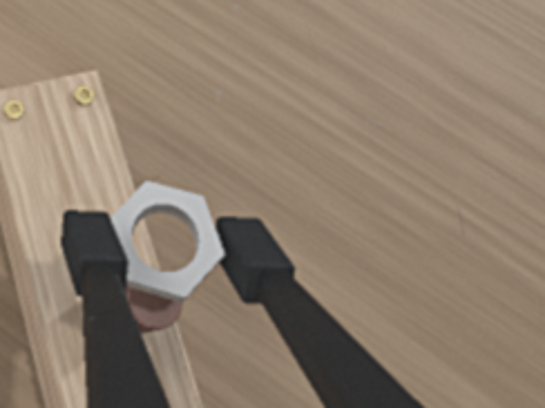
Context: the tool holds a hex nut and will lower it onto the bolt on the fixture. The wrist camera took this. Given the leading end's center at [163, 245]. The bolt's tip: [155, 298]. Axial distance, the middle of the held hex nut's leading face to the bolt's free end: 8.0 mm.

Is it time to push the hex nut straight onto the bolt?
Not yet. Tilt the hex nut's back end 6 degrees toward the bottom of the picture and 12 degrees further from the camera, pivoting on its leading end. Shift the hex nut 0.73 cm toward the bottom of the picture and 0.26 cm nearer to the camera. Then guide it straight on.
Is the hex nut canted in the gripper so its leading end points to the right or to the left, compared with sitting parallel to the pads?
Right
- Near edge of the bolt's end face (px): [130, 308]
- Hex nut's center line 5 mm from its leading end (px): [164, 240]
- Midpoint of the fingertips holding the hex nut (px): [160, 232]
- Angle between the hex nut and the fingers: 41 degrees
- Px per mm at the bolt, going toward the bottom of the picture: 6.4
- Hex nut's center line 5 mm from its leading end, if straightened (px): [171, 241]
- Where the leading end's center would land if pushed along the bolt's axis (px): [150, 251]
